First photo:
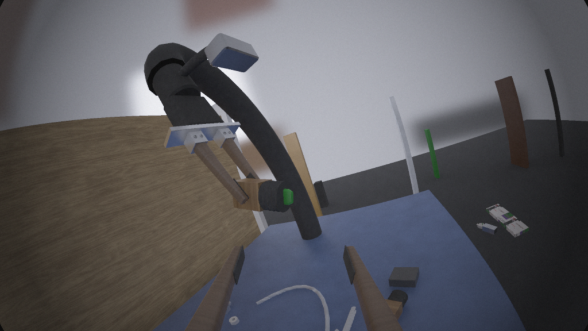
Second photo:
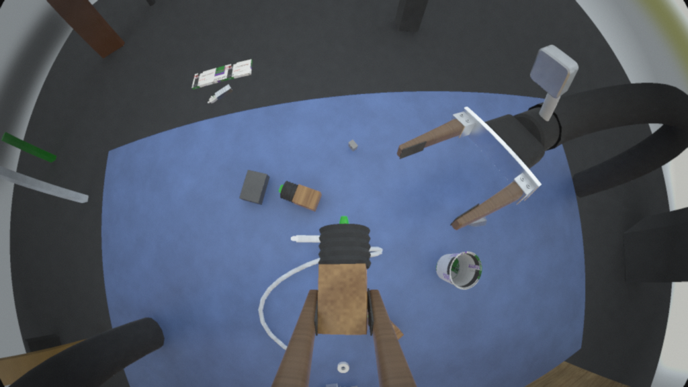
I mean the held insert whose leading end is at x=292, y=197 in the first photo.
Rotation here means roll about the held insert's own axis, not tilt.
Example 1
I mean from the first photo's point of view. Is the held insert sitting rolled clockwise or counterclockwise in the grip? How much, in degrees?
7 degrees clockwise

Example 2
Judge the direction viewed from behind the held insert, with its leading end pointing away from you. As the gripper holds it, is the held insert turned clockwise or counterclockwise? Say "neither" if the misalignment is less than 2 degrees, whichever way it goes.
Counterclockwise

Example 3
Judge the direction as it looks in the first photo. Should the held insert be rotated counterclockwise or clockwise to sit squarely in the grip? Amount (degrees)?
7 degrees counterclockwise
